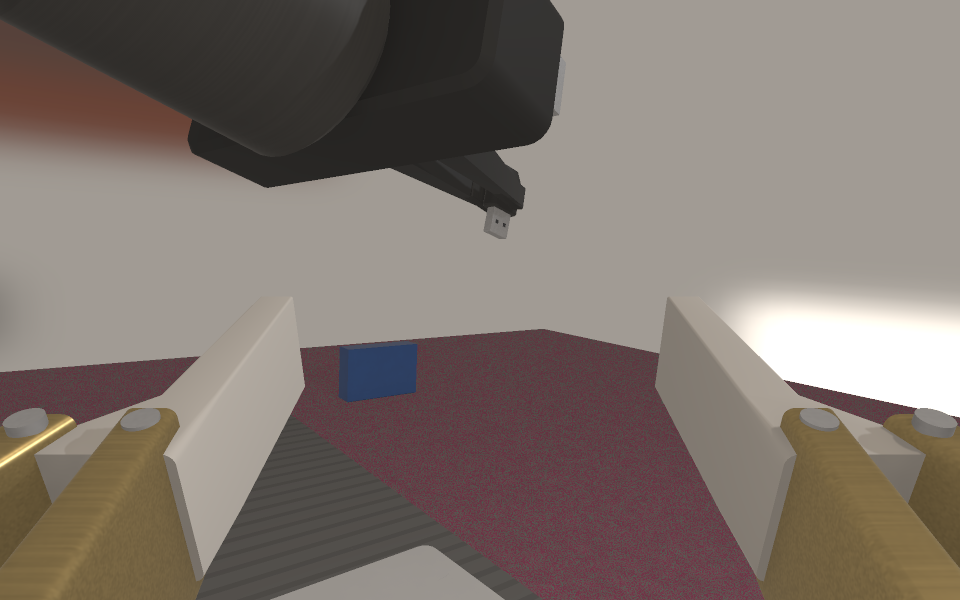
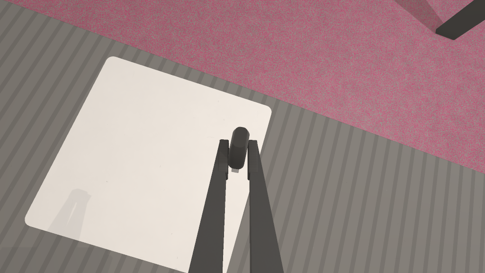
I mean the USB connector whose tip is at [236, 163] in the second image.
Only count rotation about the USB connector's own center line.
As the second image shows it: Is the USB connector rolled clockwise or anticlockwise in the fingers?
Clockwise

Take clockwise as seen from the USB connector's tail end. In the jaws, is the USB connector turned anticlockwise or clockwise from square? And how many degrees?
Clockwise, 9 degrees
